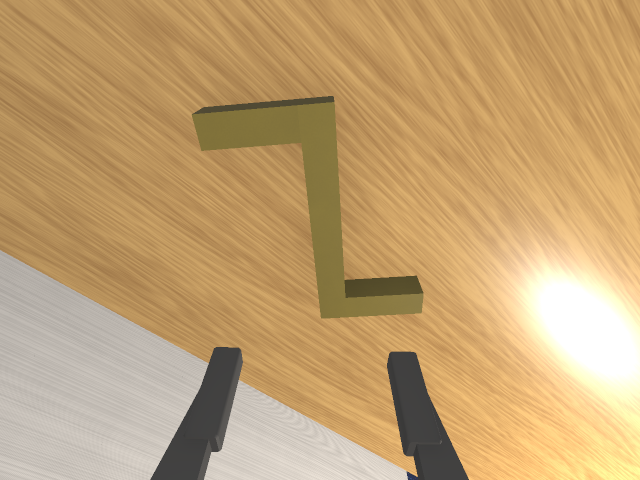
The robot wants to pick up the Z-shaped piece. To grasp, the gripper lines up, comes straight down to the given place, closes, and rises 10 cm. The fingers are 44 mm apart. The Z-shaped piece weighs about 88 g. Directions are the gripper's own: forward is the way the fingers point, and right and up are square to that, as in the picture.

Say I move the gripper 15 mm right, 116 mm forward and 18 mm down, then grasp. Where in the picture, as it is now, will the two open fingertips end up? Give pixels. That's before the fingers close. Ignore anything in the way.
(306, 223) and (376, 225)

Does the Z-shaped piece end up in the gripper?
Yes
